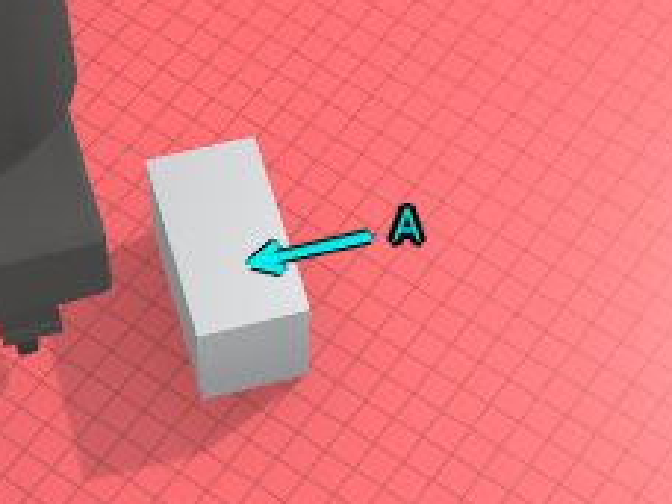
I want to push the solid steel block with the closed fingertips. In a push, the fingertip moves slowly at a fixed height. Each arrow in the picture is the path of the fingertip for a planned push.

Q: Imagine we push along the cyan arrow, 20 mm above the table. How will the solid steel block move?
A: It slides along with almost no turn.
